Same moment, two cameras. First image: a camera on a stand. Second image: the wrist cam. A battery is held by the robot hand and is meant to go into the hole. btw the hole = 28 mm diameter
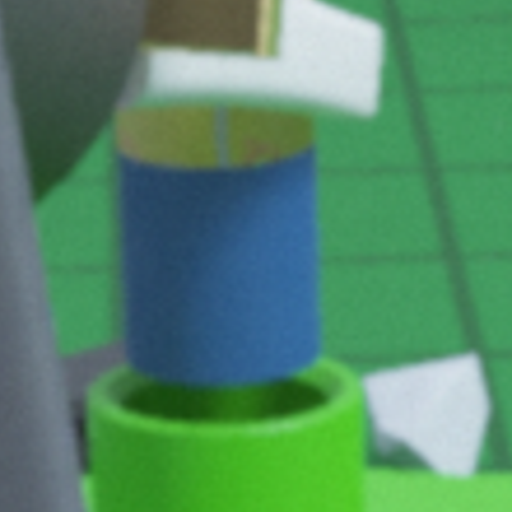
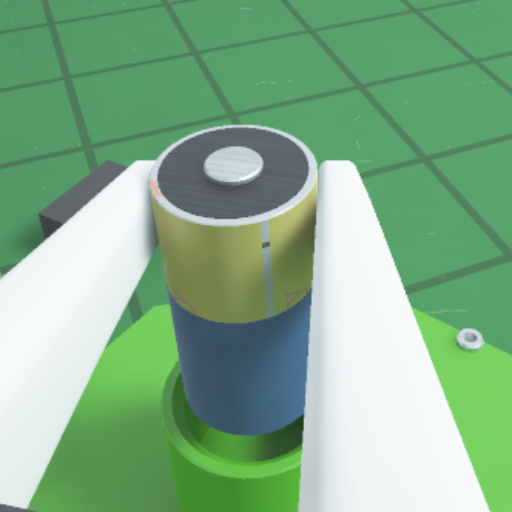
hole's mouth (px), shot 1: (224, 388)
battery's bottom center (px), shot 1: (222, 357)
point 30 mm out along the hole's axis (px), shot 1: (218, 170)
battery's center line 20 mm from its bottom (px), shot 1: (218, 211)
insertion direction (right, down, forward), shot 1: [0.04, 0.97, 0.24]
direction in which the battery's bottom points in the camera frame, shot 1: [0.04, 0.97, 0.24]
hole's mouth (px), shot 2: (254, 391)
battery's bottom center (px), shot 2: (252, 377)
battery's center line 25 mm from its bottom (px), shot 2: (244, 284)
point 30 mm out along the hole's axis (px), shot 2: (244, 281)
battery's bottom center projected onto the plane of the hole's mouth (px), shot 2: (254, 391)
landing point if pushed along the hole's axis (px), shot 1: (223, 388)
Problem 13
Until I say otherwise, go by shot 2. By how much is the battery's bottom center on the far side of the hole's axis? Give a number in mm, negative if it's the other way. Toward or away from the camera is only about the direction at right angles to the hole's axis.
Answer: 0
